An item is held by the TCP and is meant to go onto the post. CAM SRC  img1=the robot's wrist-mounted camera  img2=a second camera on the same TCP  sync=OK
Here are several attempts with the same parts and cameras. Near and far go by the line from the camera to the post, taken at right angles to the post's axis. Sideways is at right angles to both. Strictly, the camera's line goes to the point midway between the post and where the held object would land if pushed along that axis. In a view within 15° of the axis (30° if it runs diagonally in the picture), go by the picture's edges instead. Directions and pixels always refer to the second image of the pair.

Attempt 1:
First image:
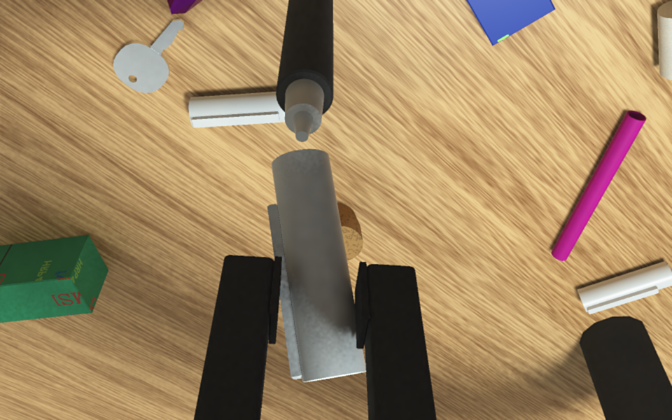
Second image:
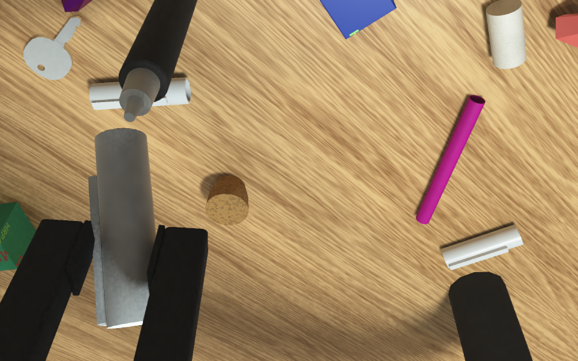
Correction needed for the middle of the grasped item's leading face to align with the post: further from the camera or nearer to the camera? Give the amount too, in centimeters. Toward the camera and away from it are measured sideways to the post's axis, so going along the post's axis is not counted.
0.0 cm
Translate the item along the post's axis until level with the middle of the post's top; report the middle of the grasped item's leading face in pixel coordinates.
[129, 117]

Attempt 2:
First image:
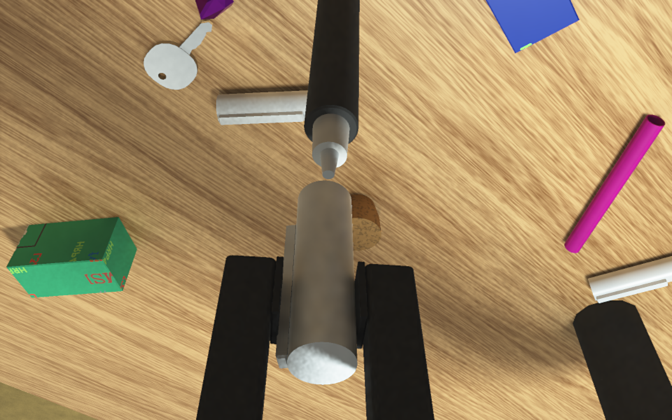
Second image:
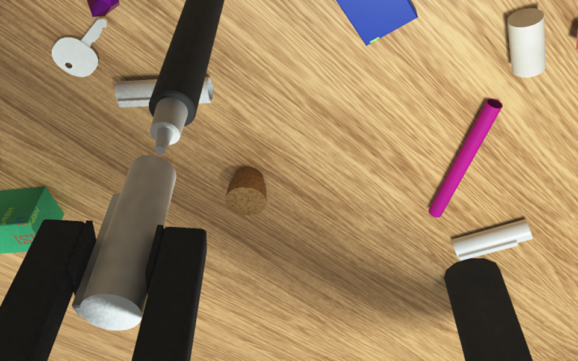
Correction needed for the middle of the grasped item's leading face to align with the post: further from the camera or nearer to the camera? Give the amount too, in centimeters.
Nearer, 0.2 cm
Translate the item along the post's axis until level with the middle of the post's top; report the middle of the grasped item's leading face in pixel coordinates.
[158, 154]

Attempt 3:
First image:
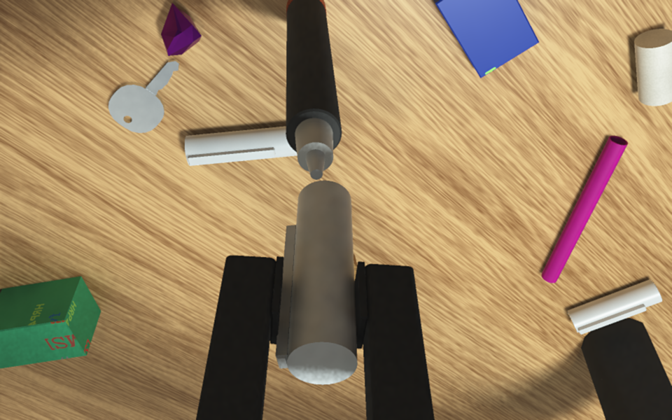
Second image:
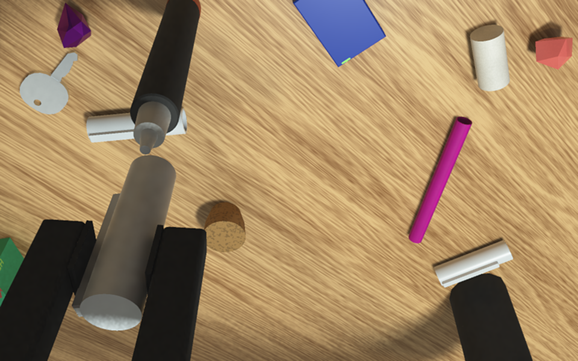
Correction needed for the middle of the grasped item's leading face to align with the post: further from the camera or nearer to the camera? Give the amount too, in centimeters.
Nearer, 0.6 cm
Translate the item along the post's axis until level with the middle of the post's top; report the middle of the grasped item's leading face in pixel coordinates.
[154, 166]

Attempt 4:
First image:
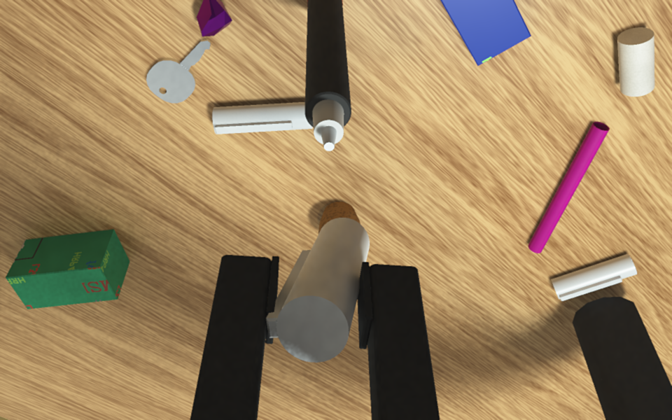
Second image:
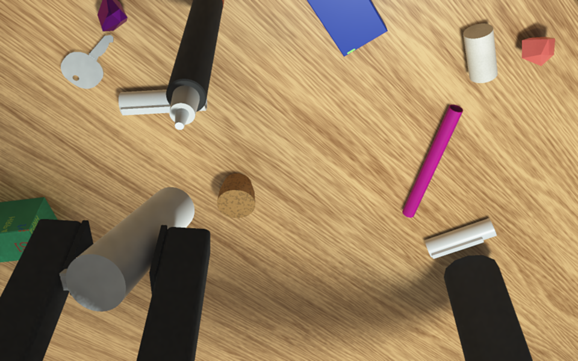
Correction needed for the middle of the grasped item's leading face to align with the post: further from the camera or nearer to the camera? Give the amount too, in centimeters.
Nearer, 0.2 cm
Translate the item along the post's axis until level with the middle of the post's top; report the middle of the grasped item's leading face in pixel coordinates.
[188, 131]
